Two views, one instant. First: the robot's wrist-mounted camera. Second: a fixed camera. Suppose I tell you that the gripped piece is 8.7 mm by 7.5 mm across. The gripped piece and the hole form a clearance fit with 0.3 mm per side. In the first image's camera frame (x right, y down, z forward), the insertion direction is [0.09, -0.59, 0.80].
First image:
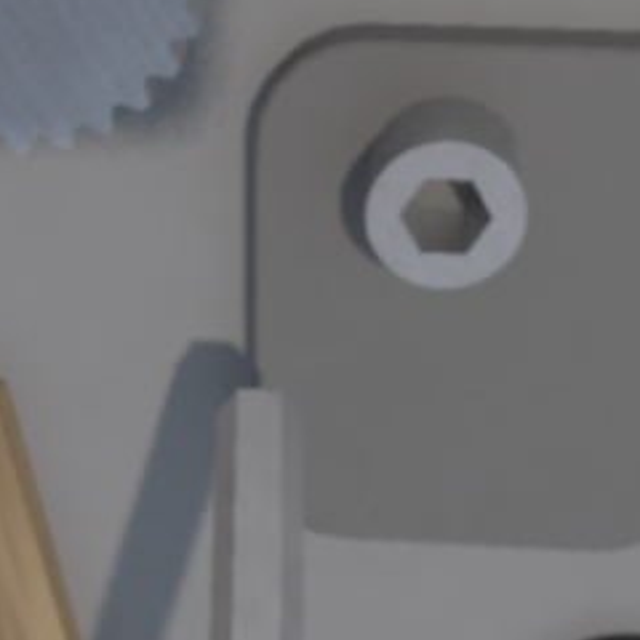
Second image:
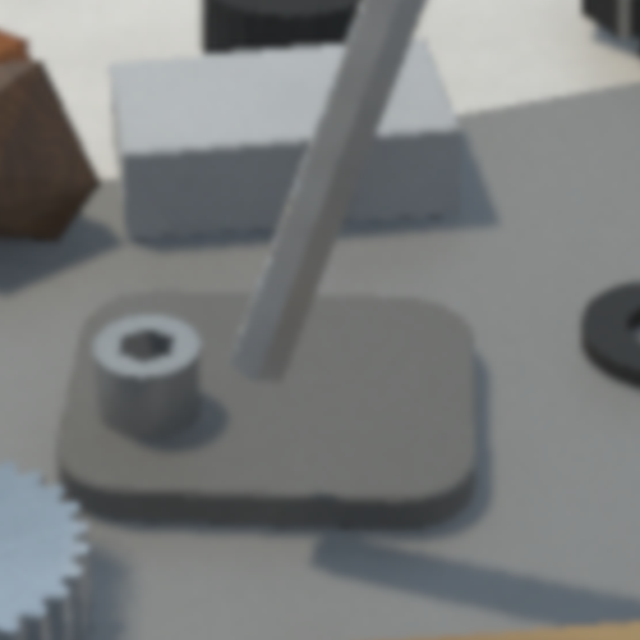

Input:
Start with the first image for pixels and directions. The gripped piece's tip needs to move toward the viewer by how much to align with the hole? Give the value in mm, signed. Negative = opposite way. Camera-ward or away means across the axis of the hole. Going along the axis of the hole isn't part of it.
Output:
18.5
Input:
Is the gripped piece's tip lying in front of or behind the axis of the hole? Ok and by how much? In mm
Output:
18.5 mm behind
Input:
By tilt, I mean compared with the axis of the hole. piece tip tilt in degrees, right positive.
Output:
-5
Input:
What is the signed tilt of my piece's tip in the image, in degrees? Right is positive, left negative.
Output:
-5°
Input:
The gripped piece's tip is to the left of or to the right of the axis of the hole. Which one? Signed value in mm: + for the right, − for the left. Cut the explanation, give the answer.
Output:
-17.0
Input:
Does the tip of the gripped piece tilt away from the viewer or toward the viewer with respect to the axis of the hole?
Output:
Toward
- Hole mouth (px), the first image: (445, 217)
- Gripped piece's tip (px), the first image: (259, 409)
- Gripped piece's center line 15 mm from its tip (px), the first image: (258, 530)
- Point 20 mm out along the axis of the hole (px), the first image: (447, 315)
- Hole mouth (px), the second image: (146, 345)
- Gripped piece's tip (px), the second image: (256, 368)
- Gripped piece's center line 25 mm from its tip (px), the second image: (312, 220)
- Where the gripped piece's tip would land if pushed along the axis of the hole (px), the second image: (258, 419)
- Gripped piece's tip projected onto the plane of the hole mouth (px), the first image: (266, 365)
